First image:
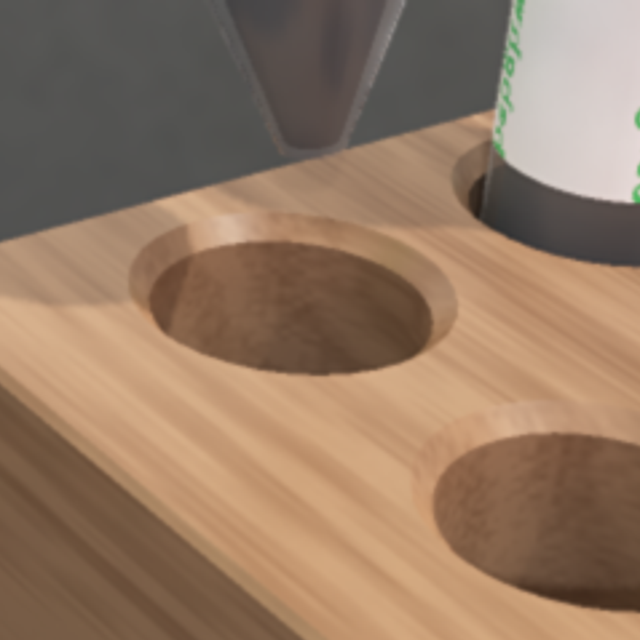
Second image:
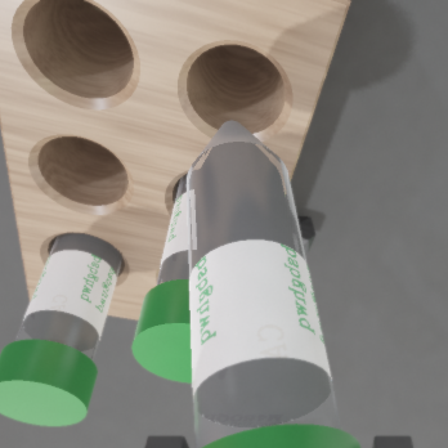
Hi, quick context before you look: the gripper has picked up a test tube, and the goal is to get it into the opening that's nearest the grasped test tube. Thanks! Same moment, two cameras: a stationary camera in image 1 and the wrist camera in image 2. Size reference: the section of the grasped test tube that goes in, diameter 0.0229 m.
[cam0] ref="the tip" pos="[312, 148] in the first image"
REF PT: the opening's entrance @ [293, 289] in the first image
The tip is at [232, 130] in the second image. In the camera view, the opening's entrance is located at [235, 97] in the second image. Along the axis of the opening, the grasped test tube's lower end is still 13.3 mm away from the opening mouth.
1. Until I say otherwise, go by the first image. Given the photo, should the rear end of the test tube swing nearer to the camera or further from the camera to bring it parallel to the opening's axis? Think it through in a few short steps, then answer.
If it were straight, the test tube would be seen about 65° from end-on
It's seen about 70° from end-on
Its rear end leans 70 - 65 = 5° further from the camera, so its tip points nearer to the camera
Answer: nearer

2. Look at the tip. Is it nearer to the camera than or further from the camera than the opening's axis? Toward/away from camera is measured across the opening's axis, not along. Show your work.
The first image: tip at [312, 148], opening at [293, 289]
The second image: tip at [232, 130], opening at [235, 97]
Let g be the gap along the axis, d the offset away from the first image's camera, and s the offset to the right in the first image
s ≈ 0.4 mm
In the first image it looks 12.1 mm out along the axis: 0.88 g + 0.48 d = 12.1
In the second image it looks 0.4 mm across the axis (right is positive): 0.72 d - 0.69 s = 0.4
Solving: g = 13.2 mm, d = 0.9 mm
Answer: further

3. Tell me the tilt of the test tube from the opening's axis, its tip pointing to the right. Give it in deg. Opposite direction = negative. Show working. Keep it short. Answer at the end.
Tip at [312, 148]
10 mm back along its center line: [308, 34]
If it were straight, that would be at [323, 38]
The difference has a component of 15.9 px to the left
At about 11.95 px/mm, that's 15.9 / 11.95 = 1.3 mm
Its rear end leans asin(1.3 / 10) = 7° that way, so its tip points to the right
Answer: +7

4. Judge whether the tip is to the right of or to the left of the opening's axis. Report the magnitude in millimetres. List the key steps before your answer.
Tip at [312, 148], opening at [293, 289]
Gap along the axis ≈ 13.3 mm
Pushed straight in, it lands at [298, 284]
Its miss has a component of 4.2 px to the right
Scale that way ≈ 11.13 px/mm
Offset = 4.2 / 11.13 = 0.4 mm
Answer: right, 0.4 mm
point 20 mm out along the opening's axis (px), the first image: [315, 79]
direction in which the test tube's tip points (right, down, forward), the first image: [0.04, 0.85, 0.53]
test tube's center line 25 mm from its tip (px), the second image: [240, 198]
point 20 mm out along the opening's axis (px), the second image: [228, 144]
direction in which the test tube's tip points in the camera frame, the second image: [-0.16, -0.78, 0.60]
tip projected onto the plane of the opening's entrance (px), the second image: [236, 100]
